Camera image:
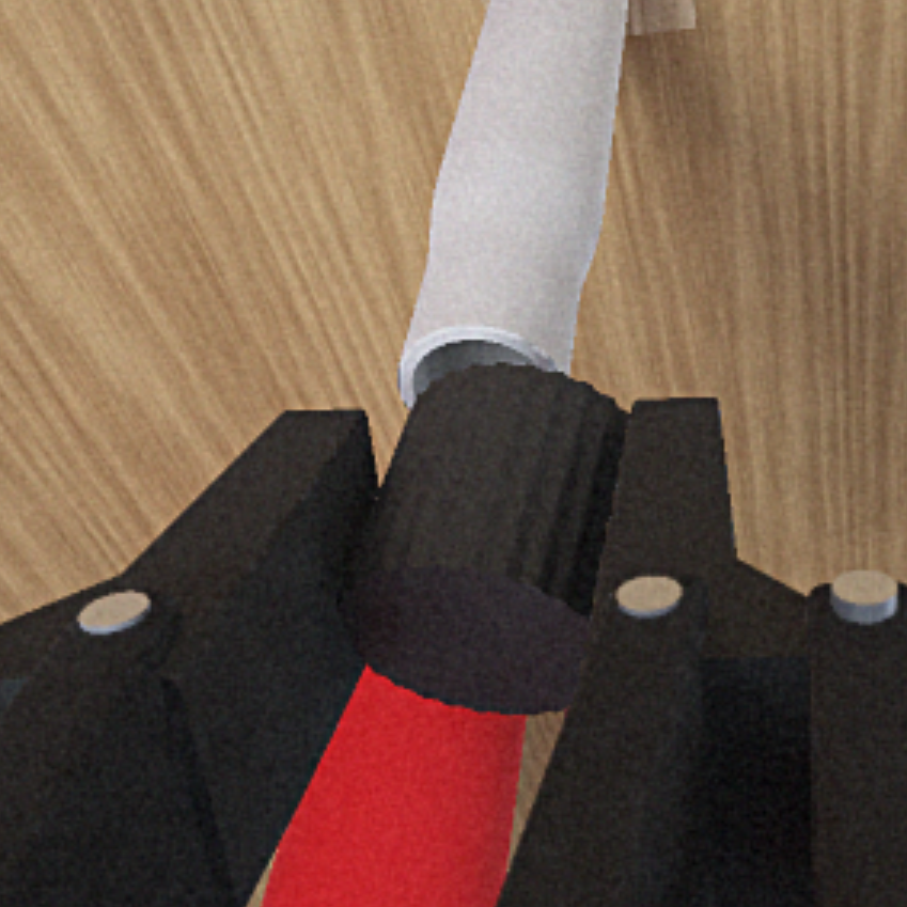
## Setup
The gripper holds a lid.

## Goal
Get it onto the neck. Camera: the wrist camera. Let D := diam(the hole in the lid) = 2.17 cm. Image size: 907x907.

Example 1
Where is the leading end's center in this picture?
[531, 448]
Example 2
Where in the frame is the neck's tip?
[481, 391]
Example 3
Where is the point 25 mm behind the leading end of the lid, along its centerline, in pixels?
[474, 645]
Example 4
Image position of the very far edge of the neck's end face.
[473, 445]
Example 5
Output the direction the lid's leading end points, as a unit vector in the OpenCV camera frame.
[0.11, -0.74, 0.67]
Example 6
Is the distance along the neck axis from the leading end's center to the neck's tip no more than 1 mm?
no
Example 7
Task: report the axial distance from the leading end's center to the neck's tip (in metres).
0.013 m
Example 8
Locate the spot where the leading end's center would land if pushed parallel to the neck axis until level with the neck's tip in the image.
[543, 368]
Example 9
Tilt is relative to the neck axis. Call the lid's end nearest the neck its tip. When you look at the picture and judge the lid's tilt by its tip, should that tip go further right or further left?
The tip should go further left.
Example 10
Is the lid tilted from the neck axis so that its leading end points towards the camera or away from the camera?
towards
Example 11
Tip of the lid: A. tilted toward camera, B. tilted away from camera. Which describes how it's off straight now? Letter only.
A
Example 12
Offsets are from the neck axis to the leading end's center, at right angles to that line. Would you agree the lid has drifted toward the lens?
Yes
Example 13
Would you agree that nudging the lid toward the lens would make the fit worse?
Yes
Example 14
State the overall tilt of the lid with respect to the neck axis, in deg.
8°
